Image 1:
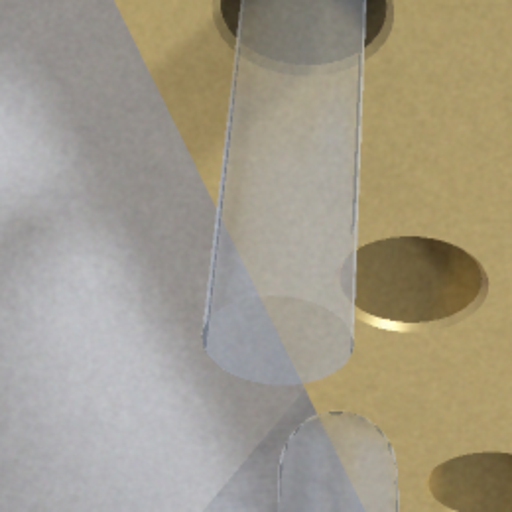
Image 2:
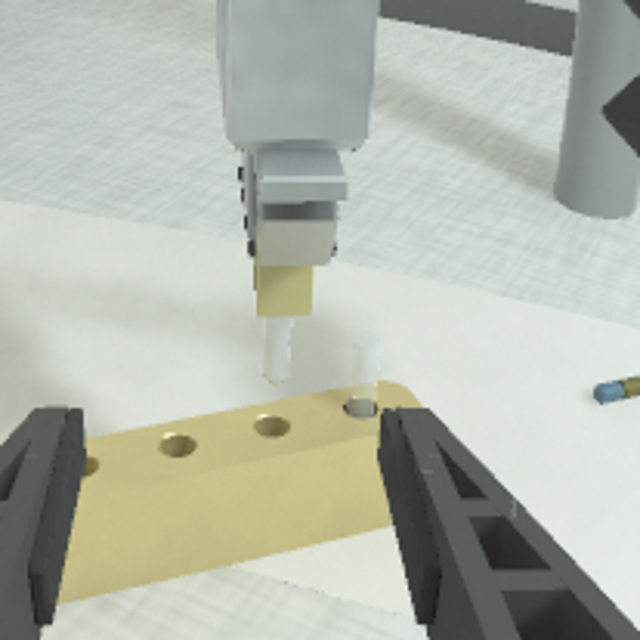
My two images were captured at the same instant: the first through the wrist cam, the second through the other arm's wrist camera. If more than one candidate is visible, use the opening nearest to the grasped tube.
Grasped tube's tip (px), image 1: (337, 420)
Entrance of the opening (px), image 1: (410, 285)
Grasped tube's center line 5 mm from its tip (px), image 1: (338, 483)
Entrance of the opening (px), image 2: (271, 425)
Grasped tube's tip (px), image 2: (275, 381)
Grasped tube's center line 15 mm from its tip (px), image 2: (276, 341)
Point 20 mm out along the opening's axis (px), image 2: (273, 372)
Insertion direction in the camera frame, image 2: [0.01, 0.77, 0.64]
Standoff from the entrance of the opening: 13.0 mm
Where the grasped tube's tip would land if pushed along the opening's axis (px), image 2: (274, 415)
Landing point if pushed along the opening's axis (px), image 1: (344, 274)

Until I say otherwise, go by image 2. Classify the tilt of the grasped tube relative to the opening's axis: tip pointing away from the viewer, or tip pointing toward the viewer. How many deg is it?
2 degrees away

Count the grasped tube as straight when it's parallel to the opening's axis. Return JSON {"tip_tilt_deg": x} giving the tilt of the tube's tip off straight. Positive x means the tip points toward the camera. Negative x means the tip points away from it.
{"tip_tilt_deg": -2}

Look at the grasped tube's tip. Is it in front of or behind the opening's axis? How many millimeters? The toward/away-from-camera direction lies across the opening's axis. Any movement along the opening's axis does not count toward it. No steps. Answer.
5.3 mm behind

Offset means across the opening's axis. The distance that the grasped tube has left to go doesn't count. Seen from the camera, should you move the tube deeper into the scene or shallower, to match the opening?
Shallower

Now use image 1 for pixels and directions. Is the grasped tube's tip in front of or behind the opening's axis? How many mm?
1.2 mm in front

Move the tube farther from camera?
Yes

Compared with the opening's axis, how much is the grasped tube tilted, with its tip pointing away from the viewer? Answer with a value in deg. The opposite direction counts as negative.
0

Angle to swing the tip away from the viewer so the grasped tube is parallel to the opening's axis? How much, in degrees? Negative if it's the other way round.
0
